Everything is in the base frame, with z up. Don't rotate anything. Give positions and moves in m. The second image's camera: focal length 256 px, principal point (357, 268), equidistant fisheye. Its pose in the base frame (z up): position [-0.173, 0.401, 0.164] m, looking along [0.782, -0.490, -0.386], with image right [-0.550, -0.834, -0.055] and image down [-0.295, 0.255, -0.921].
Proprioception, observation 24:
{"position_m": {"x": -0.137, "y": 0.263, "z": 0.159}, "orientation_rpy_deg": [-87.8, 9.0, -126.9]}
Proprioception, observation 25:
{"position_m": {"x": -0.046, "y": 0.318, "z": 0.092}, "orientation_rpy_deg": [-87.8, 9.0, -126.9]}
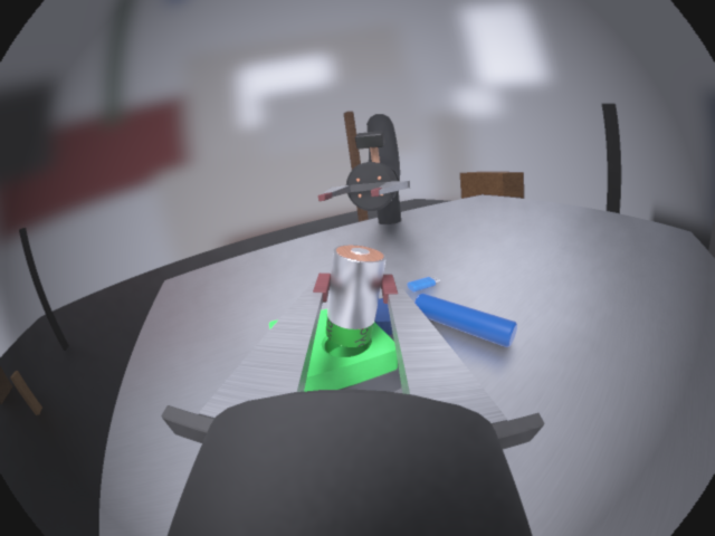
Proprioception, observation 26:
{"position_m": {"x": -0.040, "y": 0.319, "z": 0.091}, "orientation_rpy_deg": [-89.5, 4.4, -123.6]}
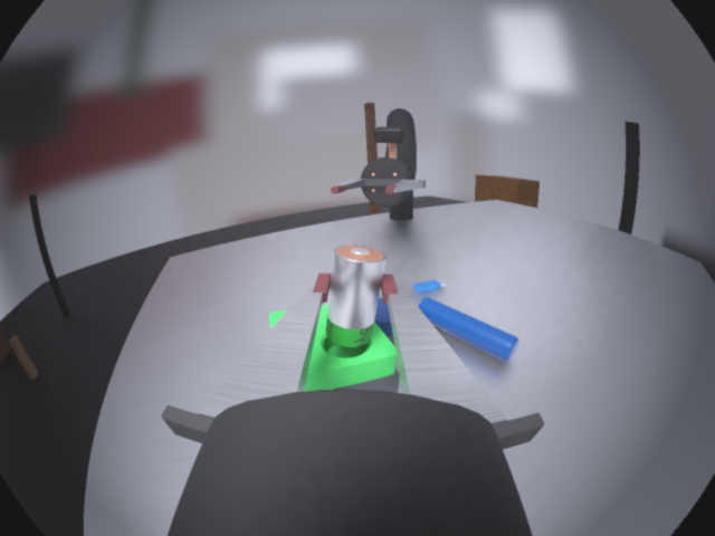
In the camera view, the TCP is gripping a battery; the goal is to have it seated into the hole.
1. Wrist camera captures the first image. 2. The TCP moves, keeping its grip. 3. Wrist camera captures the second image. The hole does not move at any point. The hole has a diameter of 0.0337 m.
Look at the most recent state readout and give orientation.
[-89.5, 4.4, -123.6]
